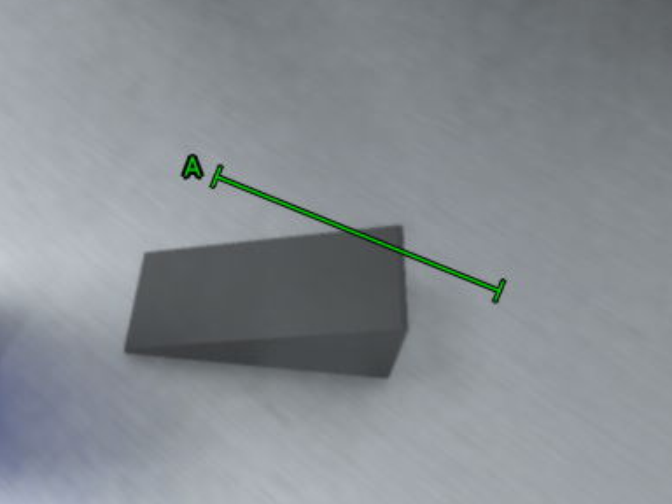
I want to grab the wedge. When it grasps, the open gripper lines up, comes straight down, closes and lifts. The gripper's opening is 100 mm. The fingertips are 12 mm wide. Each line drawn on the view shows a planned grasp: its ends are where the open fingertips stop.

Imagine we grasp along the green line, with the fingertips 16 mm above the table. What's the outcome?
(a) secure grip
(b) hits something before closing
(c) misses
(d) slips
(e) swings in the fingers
d
